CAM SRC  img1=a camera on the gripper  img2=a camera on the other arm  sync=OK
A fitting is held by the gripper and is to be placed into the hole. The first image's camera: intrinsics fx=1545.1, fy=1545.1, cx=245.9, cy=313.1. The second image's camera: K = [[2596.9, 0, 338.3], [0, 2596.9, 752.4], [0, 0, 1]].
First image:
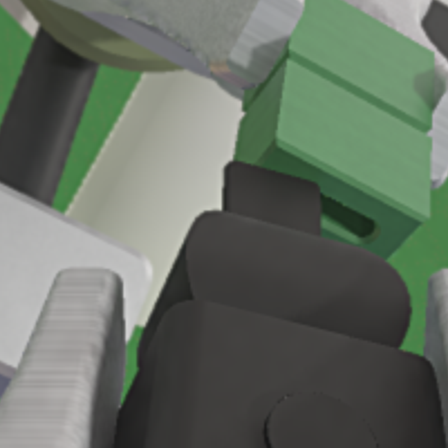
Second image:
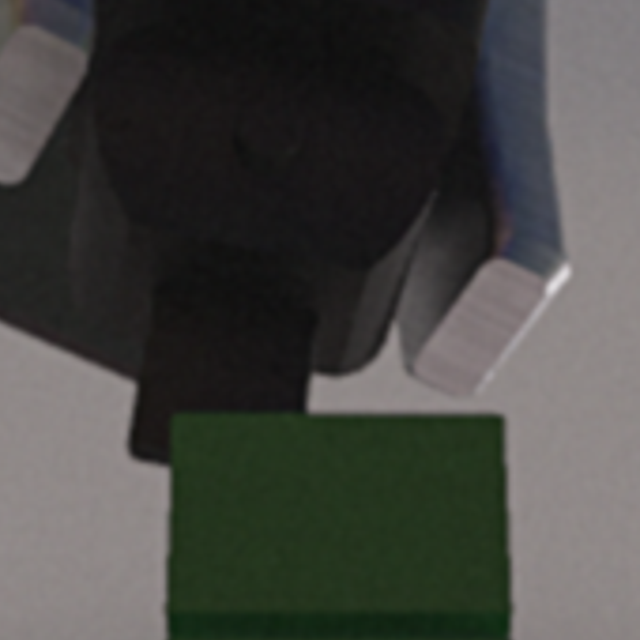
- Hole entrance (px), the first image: (327, 212)
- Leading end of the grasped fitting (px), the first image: (272, 176)
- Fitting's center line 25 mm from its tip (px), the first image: (270, 431)
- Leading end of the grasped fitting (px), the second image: (211, 466)
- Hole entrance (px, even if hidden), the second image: (338, 462)
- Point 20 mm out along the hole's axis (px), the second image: (338, 127)
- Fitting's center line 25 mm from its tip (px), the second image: (272, 67)
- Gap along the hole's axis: 1 mm
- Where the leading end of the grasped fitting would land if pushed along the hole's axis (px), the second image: (211, 476)
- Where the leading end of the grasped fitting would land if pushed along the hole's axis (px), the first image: (272, 172)
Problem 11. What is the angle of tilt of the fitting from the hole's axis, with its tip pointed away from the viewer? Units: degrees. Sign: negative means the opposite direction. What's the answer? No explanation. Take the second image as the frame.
-1
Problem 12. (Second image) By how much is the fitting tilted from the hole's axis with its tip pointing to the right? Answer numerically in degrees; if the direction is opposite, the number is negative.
-5
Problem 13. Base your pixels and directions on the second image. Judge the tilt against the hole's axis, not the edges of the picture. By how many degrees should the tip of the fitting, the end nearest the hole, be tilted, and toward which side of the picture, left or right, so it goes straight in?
5° to the right
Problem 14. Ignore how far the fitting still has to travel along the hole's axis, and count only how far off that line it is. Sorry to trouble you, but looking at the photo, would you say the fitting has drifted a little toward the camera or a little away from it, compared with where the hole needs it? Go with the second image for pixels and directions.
away
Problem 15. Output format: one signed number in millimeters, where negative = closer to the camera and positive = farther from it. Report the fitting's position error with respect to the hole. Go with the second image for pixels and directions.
1
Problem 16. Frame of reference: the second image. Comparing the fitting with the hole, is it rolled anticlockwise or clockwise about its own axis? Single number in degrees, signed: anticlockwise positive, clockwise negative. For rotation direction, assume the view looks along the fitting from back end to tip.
11
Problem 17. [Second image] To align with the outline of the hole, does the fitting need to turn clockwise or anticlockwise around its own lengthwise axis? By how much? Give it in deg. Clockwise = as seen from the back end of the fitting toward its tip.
Clockwise, 11°
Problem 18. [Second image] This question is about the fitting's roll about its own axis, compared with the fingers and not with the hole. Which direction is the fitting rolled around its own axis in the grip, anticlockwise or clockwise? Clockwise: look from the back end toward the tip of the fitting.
Clockwise
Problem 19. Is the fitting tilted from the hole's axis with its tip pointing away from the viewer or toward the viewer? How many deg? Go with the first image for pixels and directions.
Toward, 2°
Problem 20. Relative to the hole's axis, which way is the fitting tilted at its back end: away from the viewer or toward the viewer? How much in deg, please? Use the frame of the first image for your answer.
Away, 2°
